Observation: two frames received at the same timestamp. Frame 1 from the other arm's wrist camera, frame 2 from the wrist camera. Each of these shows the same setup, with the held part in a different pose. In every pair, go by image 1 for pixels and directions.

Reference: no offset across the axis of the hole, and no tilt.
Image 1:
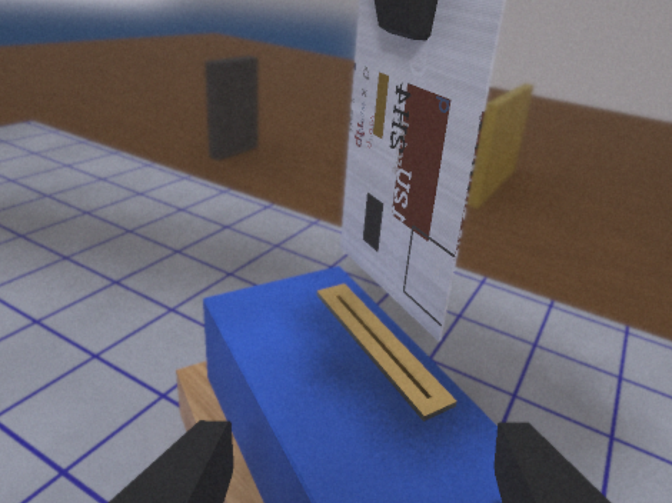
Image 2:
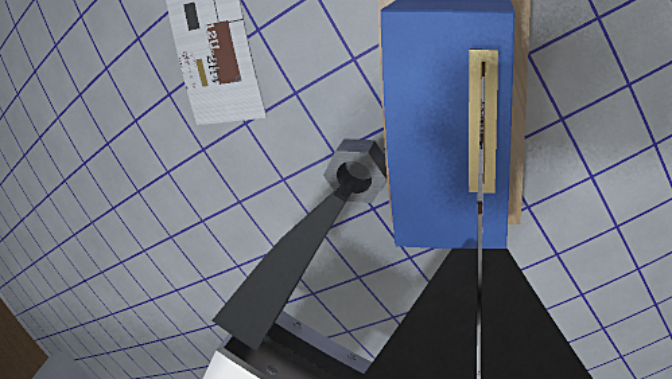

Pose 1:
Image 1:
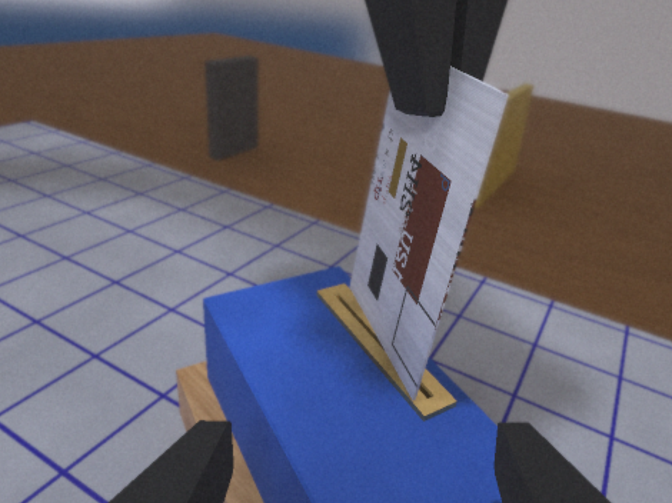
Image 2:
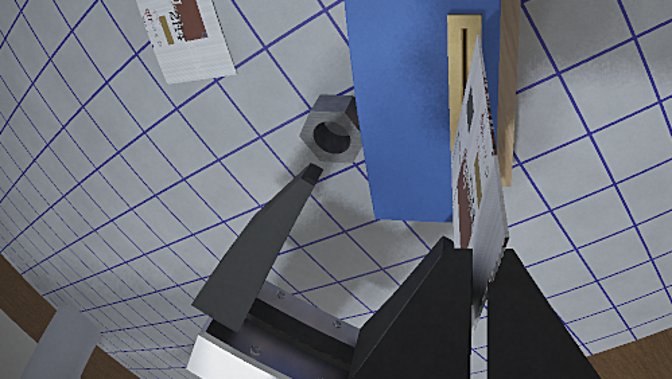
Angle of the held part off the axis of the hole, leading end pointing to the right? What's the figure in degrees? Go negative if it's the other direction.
-5
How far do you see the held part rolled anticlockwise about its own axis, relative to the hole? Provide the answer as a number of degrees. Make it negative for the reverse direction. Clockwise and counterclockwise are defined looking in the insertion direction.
-11
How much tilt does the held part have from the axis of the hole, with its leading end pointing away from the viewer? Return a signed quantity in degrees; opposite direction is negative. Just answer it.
0
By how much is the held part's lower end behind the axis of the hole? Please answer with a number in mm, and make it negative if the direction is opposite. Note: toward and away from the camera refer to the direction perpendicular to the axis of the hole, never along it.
0
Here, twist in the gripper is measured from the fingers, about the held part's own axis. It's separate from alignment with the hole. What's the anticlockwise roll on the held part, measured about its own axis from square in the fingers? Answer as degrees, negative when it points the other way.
-11
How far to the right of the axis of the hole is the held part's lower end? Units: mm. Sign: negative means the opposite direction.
0
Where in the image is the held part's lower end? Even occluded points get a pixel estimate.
(378, 336)
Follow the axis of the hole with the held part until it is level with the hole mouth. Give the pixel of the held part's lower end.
(377, 339)

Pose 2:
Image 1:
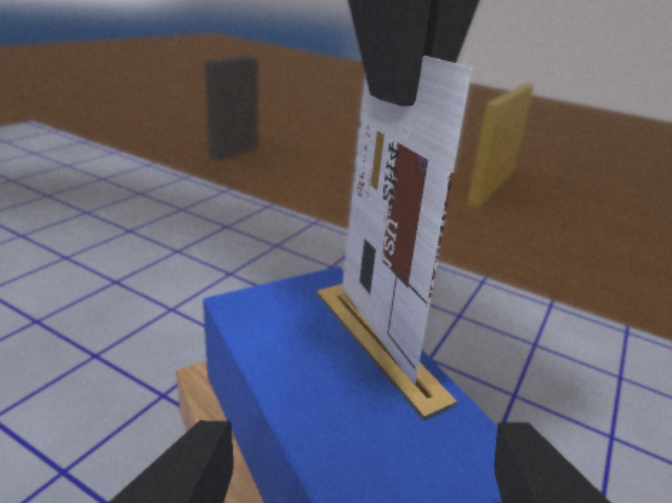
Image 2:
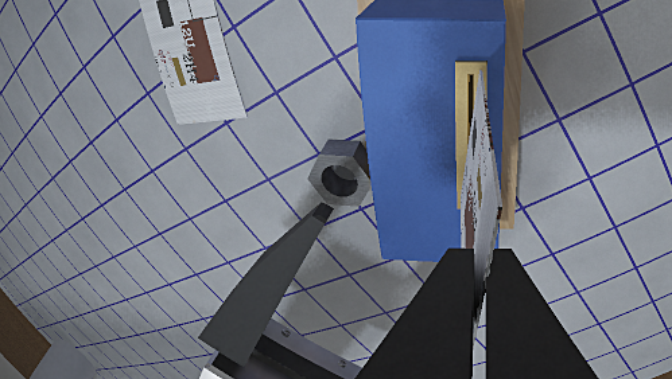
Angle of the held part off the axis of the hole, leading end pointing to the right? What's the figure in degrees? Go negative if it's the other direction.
-1
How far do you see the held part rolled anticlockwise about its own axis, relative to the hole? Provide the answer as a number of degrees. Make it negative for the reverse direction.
-8
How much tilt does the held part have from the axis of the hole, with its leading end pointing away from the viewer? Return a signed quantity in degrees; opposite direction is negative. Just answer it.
-4
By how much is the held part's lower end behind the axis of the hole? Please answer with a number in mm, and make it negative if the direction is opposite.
2
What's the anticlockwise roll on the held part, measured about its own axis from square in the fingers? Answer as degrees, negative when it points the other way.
-8
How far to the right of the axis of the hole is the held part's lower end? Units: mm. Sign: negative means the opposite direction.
-2
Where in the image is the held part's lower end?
(373, 329)
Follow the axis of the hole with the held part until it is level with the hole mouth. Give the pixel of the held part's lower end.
(373, 334)

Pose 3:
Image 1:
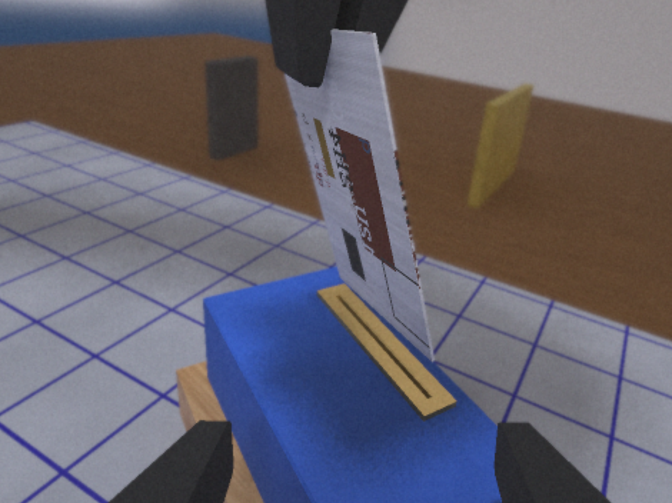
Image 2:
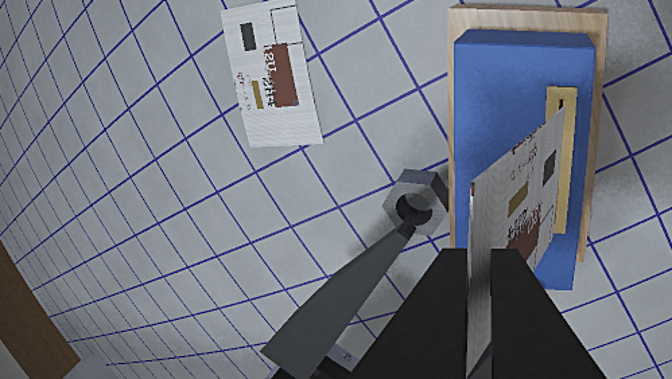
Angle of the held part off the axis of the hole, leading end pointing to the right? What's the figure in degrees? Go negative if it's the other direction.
16
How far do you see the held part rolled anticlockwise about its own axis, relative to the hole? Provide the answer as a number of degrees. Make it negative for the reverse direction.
-1
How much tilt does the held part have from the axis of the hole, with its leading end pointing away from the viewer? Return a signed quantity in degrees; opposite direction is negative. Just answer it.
5
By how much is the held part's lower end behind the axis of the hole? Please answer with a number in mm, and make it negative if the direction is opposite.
0
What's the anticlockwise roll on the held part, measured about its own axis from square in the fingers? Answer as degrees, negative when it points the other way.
-2
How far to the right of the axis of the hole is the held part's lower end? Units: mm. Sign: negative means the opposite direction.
0
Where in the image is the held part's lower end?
(381, 313)
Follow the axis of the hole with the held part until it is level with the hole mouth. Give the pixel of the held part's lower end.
(378, 339)
